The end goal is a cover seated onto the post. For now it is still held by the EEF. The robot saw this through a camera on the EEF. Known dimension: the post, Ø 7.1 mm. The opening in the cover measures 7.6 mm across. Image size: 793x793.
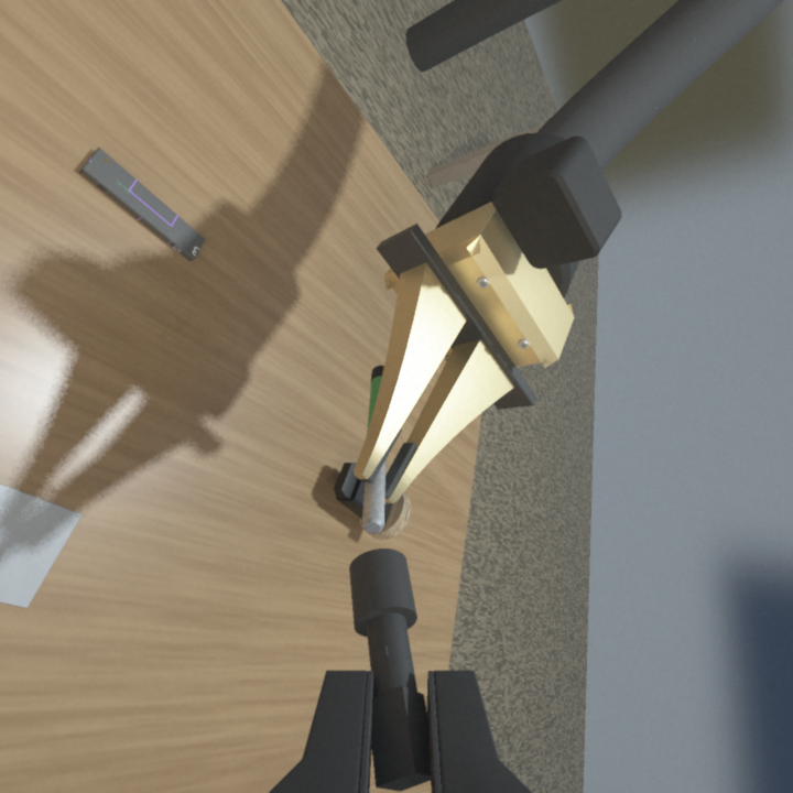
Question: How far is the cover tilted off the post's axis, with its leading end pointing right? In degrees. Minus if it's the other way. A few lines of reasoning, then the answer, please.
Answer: Leading end at (378, 564)
30 mm back along its center line: (394, 688)
If it were straight, that would be at (373, 683)
The difference has a component of 21.9 px right
At about 4.59 px/mm, that's 21.9 / 4.59 = 4.8 mm
Its tail end leans asin(4.8 / 30) = 9° that way, so its leading end points left
Answer: -9
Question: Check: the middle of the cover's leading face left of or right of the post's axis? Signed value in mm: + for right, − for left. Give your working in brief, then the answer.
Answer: Leading end at (378, 564), post at (372, 528)
Gap along the axis ≈ 21.4 mm
Pushed straight on, it lands at (380, 504)
Its miss has a component of 6.4 px right
Scale that way ≈ 3.22 px/mm
Offset = 6.4 / 3.22 = 2.0 mm
Answer: 2.0
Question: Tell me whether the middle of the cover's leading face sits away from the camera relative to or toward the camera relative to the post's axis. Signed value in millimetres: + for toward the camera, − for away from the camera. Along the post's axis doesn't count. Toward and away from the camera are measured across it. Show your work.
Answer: Leading end at (378, 564), post at (372, 528)
Gap along the axis ≈ 21.4 mm
Pushed straight on, it lands at (380, 504)
Its miss has a component of 23.7 px toward the camera
Scale that way ≈ 2.23 px/mm
Offset = 23.7 / 2.23 = 10.6 mm
Answer: 10.6
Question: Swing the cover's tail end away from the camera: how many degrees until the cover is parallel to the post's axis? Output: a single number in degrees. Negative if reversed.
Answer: -6
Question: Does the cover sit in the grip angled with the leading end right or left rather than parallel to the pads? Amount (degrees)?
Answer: Left, 9 deg
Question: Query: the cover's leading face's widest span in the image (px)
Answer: 58 px
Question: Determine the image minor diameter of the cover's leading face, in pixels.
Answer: 31 px
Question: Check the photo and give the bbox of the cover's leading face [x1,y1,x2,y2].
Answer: [349, 547, 406, 580]
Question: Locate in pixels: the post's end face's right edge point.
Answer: (380, 528)
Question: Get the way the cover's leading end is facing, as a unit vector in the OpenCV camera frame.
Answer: [-0.16, -0.63, 0.76]
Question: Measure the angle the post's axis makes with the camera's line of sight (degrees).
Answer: 49 deg
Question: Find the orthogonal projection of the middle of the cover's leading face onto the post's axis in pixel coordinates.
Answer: (369, 588)
